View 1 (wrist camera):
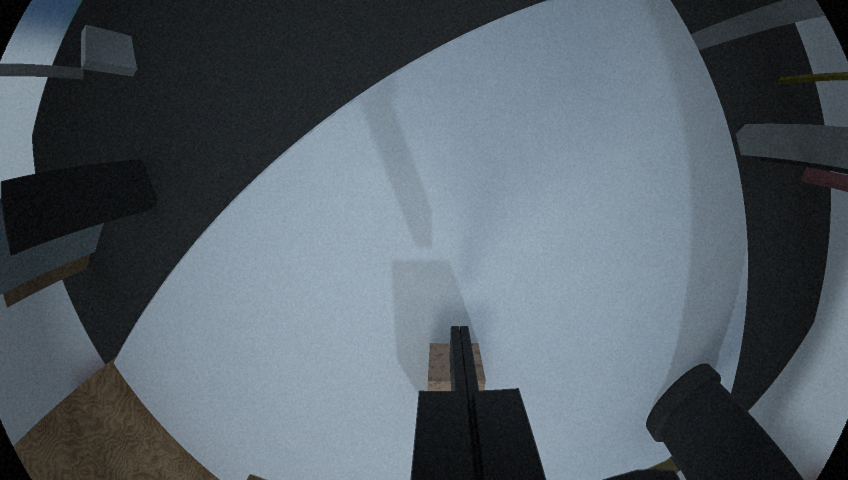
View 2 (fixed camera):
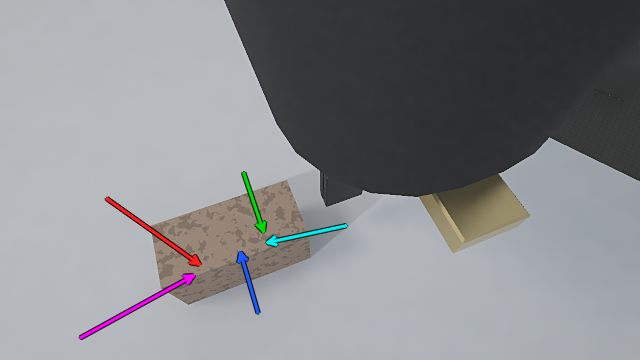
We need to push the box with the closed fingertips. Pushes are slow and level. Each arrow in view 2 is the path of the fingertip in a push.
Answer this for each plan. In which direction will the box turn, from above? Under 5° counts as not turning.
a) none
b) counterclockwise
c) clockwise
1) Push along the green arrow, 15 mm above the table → c
